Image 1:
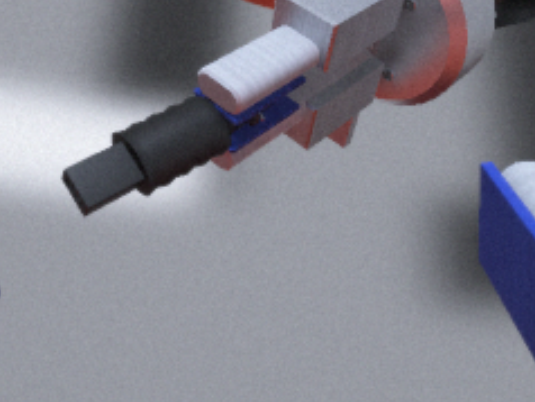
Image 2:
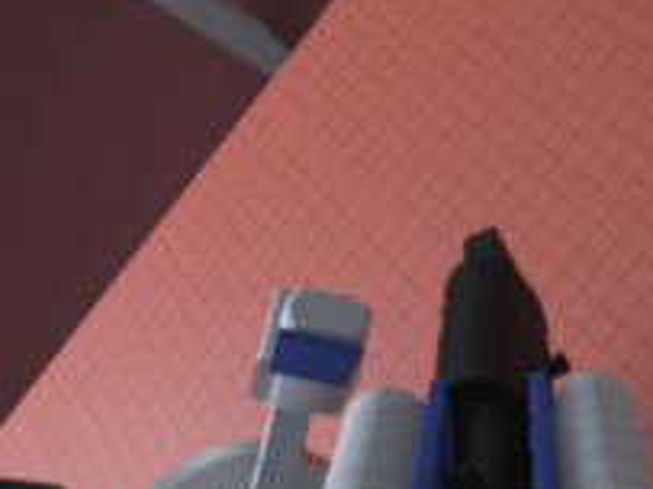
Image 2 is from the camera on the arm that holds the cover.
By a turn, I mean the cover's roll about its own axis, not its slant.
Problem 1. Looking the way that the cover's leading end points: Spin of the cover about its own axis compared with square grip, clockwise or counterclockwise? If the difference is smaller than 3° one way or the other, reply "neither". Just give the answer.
Counterclockwise
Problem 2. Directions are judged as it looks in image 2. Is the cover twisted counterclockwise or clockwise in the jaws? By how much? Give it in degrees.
Counterclockwise, 21°
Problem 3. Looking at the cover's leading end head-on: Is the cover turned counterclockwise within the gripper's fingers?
No
